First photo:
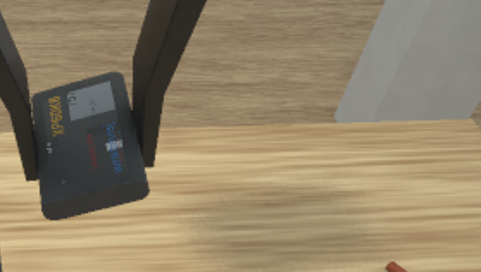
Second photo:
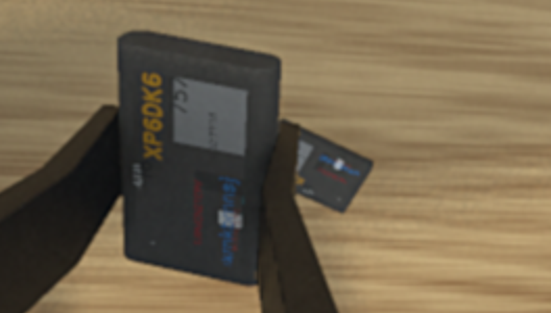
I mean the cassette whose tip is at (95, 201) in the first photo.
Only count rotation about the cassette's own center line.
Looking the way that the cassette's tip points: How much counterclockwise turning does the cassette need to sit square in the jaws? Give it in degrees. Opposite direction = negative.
12
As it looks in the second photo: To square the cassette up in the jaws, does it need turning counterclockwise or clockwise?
Counterclockwise
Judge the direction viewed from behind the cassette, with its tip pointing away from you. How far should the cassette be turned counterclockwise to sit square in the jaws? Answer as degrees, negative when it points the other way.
12
